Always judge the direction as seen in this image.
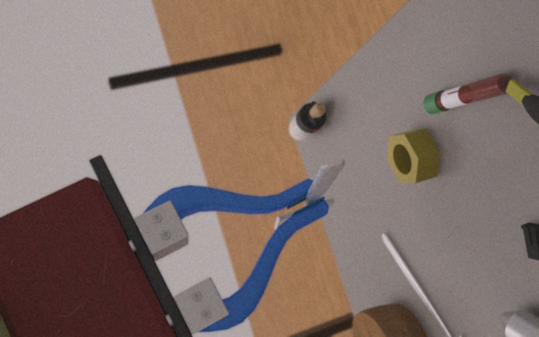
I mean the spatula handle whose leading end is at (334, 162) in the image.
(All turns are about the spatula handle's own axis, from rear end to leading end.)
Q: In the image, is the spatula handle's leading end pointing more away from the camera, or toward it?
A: toward
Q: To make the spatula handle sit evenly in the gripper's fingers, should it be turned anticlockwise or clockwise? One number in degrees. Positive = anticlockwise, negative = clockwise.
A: 10
